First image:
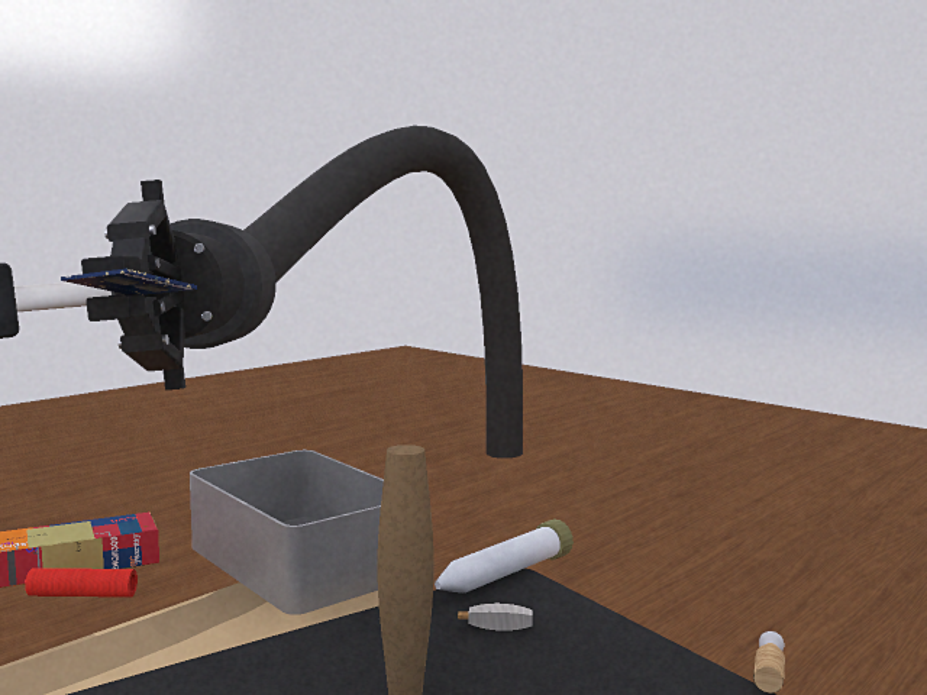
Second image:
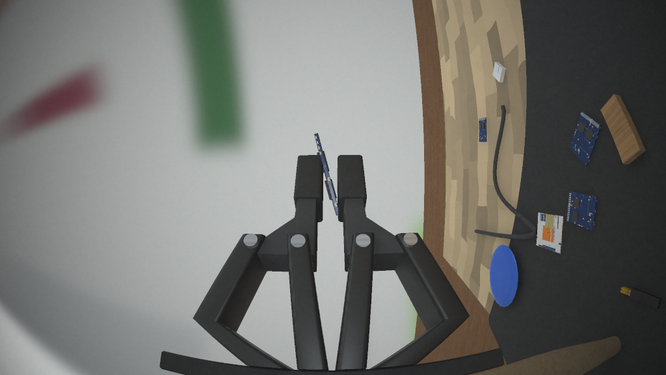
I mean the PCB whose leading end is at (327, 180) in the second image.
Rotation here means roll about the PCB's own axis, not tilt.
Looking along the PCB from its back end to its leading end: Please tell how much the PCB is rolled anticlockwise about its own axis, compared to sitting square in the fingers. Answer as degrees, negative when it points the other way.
15
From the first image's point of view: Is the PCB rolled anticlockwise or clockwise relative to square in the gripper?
Clockwise
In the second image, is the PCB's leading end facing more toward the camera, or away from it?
Away
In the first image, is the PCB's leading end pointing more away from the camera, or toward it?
Toward
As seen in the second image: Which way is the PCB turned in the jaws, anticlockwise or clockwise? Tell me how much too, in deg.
15° anticlockwise
